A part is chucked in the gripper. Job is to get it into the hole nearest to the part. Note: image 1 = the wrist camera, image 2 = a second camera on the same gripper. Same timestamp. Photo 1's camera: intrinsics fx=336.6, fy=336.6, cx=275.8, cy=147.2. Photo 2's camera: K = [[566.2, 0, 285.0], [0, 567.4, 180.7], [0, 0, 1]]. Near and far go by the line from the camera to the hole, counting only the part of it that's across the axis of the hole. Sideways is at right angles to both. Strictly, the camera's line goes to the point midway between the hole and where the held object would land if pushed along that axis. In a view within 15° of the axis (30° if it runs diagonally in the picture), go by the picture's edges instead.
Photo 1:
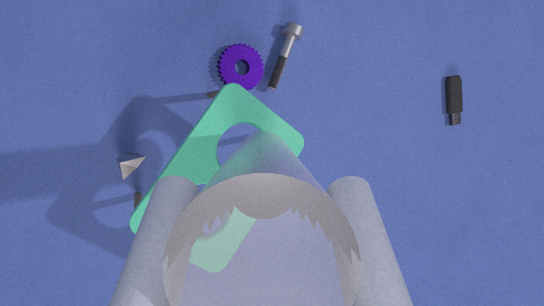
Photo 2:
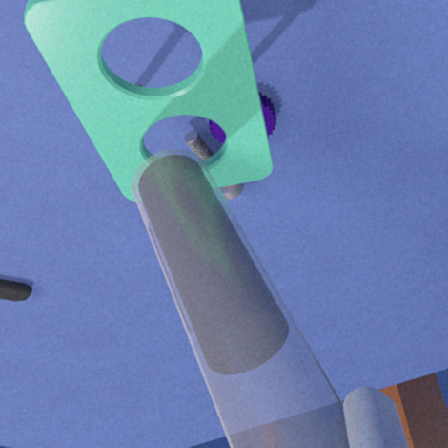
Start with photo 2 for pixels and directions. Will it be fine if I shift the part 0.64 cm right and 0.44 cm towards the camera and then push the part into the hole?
Not yet. Tilt the part's back end 14° left and 15° away from the camera, pivoting on its tip. Then make that move, and push it straight in.
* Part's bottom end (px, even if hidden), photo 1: (263, 156)
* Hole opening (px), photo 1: (244, 150)
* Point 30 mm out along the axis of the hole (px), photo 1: (262, 157)
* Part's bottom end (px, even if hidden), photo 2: (169, 179)
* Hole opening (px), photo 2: (185, 146)
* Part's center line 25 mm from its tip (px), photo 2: (190, 222)
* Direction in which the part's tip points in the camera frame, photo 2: [-0.42, -0.57, 0.71]
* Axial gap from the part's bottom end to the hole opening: 1.17 cm
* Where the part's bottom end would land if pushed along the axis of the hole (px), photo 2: (168, 155)
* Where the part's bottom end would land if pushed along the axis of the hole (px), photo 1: (256, 153)
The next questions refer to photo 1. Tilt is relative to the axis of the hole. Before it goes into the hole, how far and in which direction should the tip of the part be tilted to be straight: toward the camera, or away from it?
20° toward the camera
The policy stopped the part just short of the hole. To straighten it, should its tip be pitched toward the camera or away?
Its tip should be pitched toward the camera.
